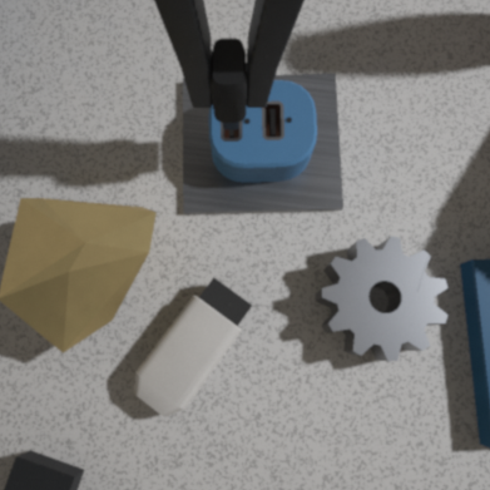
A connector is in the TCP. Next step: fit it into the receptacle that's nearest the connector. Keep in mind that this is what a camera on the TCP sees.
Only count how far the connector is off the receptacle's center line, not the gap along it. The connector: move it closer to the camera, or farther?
Farther

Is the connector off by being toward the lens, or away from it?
Toward the lens, 1 mm.

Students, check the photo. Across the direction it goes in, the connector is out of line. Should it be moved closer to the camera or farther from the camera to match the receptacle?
Farther
